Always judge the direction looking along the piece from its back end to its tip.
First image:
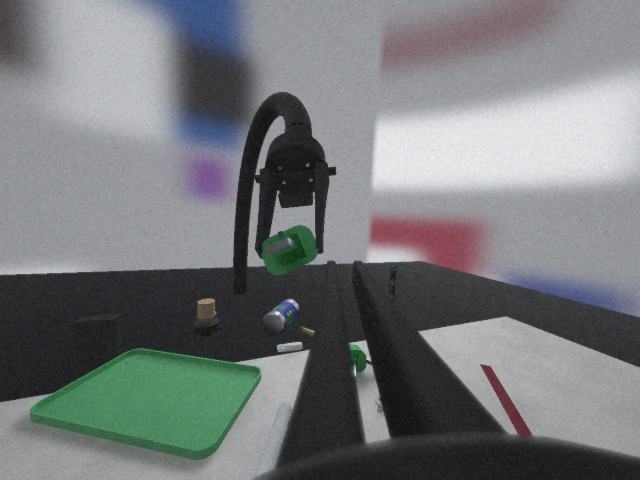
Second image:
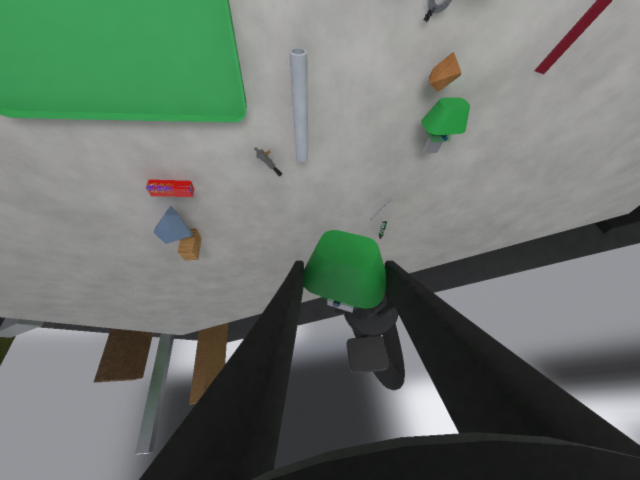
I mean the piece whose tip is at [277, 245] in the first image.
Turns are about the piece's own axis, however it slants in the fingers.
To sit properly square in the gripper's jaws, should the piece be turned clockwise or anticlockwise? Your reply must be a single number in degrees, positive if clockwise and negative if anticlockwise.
-19
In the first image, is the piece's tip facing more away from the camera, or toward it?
Toward
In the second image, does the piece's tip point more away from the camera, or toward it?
Away
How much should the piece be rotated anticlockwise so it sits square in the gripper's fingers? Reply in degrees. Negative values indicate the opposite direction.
+19
